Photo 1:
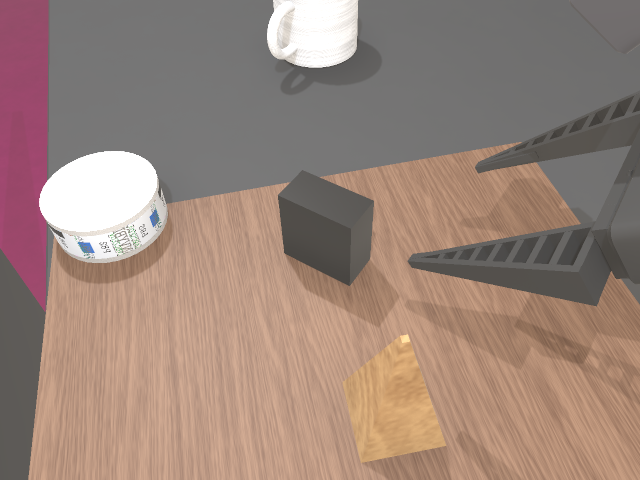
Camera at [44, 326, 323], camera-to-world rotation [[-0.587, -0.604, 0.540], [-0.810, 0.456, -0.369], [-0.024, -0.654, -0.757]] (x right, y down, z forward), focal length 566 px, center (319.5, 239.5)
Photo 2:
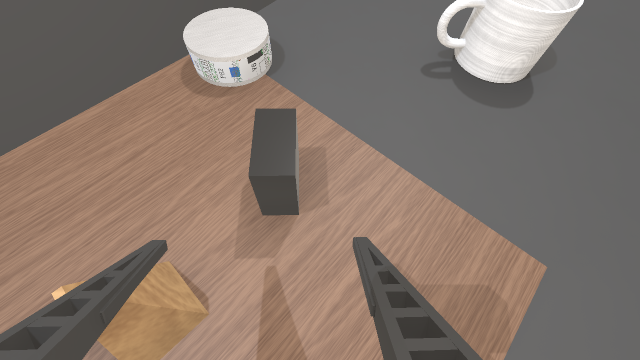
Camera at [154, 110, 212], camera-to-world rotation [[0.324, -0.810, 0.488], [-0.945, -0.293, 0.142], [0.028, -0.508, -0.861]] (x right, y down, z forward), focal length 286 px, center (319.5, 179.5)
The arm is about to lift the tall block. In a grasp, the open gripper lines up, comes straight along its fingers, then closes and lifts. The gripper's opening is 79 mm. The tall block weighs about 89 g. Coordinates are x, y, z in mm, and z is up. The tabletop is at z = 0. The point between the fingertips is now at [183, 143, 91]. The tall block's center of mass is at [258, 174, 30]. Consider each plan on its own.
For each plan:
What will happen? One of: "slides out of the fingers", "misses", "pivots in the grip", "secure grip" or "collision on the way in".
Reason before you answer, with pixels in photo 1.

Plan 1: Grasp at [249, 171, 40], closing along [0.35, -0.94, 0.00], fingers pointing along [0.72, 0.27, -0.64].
Open fingertips: [303, 264] and [366, 190]
Their height above the table: 40 mm
Way in: clear.
The fingers overlap it by 26 mm from their tips.
Width at the pads: 28 mm
Once gripped, the pads press on it head-on.
Weight: about 89 g
Center of mass: [326, 228]
The pads can hold that.
Answer: secure grip

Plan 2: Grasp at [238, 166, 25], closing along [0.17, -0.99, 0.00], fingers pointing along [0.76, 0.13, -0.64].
Open fingertips: [311, 279] and [389, 215]
Their height above the table: 25 mm
Way in: clear.
The fingers overlap it by 13 mm from their tips.
Width at the pads: 29 mm
Once gripped, the pads press on it about 5° from head-on.
Weight: about 89 g
Center of mass: [326, 228]
The pads can hold that.
Answer: secure grip

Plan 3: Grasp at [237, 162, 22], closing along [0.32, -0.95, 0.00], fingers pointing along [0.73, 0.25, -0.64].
Open fingertips: [326, 286] and [387, 214]
Their height above the table: 22 mm
Way in: clear.
The fingers overlap it by 7 mm from their tips.
Width at the pads: 28 mm
Once gripped, the pads press on it head-on.
Weight: about 89 g
Center of mass: [326, 228]
The pads can hold that.
Answer: secure grip

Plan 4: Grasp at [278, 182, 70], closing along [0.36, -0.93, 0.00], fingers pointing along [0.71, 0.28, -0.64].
Open fingertips: [261, 213] and [330, 142]
Their height above the table: 70 mm
Way in: clear.
Between the pads: nothing. They close 11 mm to the side of it.
Answer: misses

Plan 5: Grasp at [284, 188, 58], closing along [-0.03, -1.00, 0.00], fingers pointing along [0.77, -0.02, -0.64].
Open fingertips: [234, 212] and [334, 164]
Their height above the table: 58 mm
Way in: clear.
The fingers overlap it by 7 mm from their tips.
They meet a corner or a slope.
That's too steep for friction to hold.
Answer: slides out of the fingers

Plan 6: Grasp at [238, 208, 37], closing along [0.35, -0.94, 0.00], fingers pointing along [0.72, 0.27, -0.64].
Open fingertips: [265, 307] and [335, 225]
Their height above the table: 37 mm
Way in: a finger hits the tall block at [363, 216].
Answer: collision on the way in

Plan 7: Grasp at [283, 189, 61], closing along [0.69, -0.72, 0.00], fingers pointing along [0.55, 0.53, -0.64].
Open fingertips: [271, 230] and [297, 148]
Their height above the table: 61 mm
Way in: clear.
The fingers overlap it by 2 mm from their tips.
They meet a corner or a slope.
That's too steep for friction to hold.
Answer: slides out of the fingers
